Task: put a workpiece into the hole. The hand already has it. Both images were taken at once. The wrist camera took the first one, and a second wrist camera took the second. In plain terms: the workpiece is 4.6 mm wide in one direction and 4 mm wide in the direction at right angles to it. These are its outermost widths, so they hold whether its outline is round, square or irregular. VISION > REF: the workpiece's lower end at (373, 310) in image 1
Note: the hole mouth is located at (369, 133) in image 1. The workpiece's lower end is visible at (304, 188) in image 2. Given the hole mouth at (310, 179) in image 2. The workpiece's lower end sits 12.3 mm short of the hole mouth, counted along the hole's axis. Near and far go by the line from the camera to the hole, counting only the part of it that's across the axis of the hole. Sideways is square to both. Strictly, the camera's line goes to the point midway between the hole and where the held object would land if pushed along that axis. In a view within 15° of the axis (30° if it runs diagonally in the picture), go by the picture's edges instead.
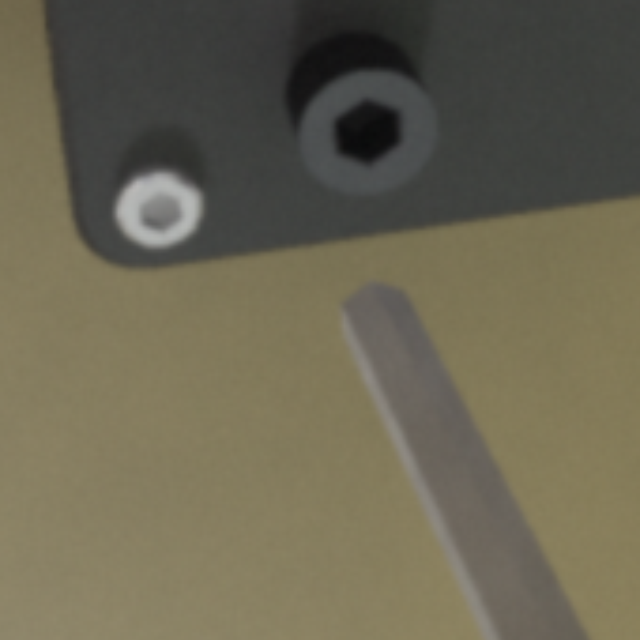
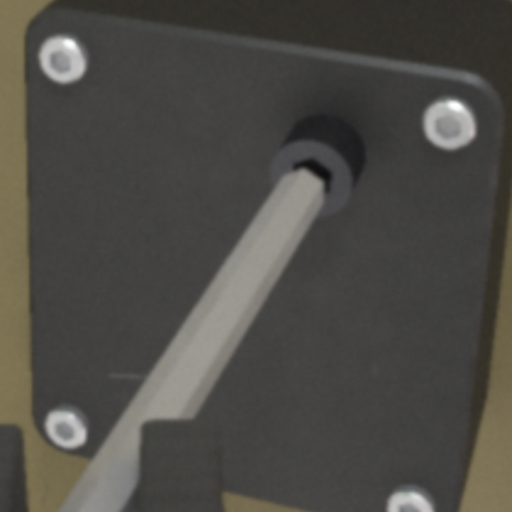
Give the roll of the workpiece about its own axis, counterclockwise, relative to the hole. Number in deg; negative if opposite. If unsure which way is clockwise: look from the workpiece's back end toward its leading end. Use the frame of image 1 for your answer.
2
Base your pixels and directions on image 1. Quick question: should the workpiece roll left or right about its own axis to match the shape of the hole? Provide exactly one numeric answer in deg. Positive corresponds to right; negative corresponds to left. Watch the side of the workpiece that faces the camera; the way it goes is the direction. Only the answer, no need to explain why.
2
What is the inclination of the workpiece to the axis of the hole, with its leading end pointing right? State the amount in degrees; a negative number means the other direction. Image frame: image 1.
-3
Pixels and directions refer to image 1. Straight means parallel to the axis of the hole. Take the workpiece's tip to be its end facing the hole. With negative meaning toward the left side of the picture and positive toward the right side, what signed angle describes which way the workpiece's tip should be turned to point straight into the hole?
+3°
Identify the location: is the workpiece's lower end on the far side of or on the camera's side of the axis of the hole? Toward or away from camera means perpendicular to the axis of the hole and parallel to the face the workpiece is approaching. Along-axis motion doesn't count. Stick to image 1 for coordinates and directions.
far side
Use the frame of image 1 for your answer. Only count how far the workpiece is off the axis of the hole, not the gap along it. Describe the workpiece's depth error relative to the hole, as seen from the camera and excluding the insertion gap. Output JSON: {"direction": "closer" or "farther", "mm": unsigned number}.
{"direction": "farther", "mm": 5}
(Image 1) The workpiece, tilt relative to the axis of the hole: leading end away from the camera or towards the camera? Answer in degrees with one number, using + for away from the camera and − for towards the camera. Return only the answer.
1
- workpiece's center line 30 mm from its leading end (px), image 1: (509, 585)
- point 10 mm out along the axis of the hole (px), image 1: (397, 202)
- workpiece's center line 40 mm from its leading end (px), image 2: (135, 453)
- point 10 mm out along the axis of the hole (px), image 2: (285, 225)
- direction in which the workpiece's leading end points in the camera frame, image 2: [0.34, -0.37, 0.86]
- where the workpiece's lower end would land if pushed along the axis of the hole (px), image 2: (334, 132)
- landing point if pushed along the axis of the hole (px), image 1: (340, 218)
